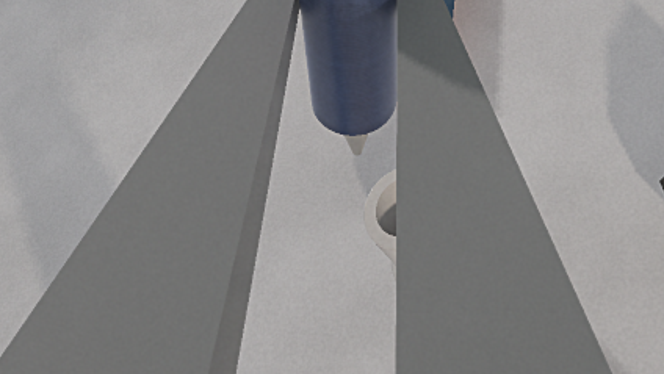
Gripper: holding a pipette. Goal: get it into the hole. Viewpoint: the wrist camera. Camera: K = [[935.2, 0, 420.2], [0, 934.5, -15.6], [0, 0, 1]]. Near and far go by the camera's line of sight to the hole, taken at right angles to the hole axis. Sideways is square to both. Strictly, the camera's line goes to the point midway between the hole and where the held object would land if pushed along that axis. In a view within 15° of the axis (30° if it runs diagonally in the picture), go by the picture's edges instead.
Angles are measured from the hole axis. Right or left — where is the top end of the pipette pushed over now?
It is pushed over to the right.
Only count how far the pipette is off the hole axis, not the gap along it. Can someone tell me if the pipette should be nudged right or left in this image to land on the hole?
It should be nudged right.
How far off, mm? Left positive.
0.7 mm
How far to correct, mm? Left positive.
-0.7 mm
